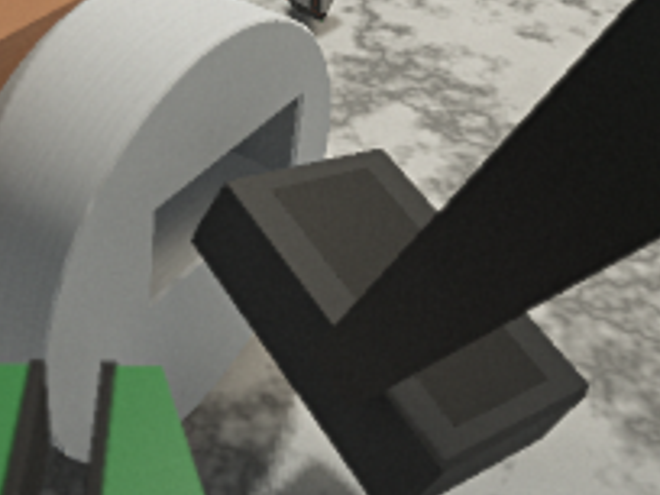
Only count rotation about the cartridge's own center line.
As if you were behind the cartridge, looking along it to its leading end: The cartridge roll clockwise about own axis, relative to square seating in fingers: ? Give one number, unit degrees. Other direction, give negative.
-18

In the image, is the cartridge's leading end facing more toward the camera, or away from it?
Away
